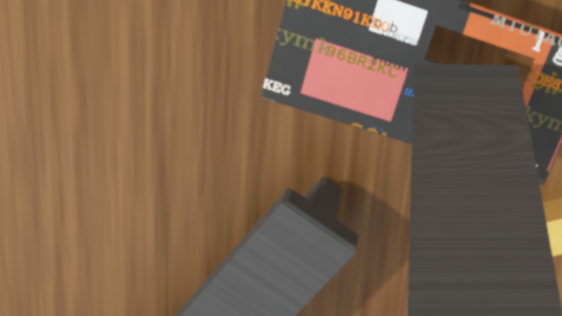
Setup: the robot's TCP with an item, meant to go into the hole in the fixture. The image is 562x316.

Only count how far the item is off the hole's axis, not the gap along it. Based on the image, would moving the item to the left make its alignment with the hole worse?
Yes
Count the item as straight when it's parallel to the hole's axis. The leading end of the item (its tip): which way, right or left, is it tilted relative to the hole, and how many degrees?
Left, 4°
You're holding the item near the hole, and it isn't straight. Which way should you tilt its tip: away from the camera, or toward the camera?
away
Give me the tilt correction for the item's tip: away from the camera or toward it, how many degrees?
Away from the camera, 3°
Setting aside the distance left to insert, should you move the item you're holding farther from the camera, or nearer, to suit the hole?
Nearer
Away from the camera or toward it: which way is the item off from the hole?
away
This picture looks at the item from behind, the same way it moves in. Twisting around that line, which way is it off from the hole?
Counterclockwise.
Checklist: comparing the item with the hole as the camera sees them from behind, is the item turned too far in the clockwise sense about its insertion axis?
No
